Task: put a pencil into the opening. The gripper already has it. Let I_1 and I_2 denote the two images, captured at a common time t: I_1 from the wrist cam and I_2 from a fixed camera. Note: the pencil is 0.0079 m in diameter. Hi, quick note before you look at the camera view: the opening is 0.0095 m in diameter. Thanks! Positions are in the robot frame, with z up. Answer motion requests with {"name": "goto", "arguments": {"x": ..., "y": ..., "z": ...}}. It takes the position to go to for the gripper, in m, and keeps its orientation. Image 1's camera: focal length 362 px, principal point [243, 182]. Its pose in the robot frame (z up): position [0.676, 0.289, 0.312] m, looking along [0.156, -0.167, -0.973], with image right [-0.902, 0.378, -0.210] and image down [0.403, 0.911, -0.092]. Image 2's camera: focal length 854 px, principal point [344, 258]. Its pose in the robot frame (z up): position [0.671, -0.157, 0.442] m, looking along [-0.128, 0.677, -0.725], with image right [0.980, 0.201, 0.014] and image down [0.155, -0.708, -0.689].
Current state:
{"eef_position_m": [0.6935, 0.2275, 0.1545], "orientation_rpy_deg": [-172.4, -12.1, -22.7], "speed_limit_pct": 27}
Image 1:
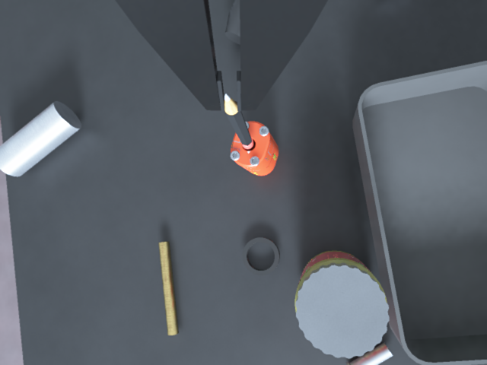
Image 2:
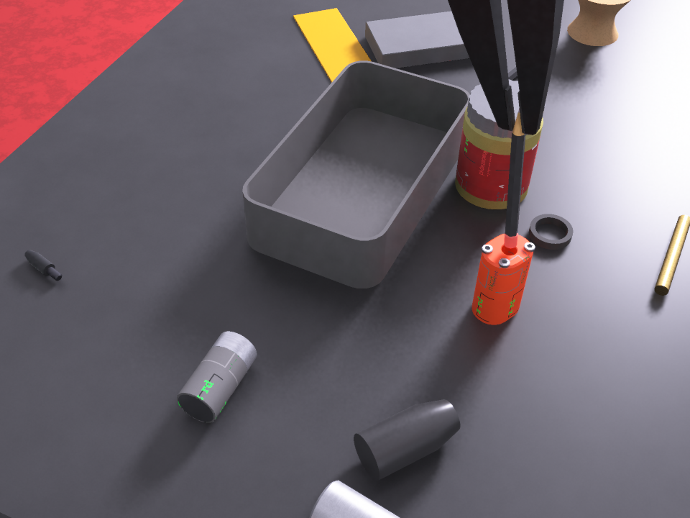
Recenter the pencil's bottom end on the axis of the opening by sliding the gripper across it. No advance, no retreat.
{"name": "goto", "arguments": {"x": 0.6934, "y": 0.2272, "z": 0.1545}}
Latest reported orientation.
[-172.4, -12.1, -22.7]
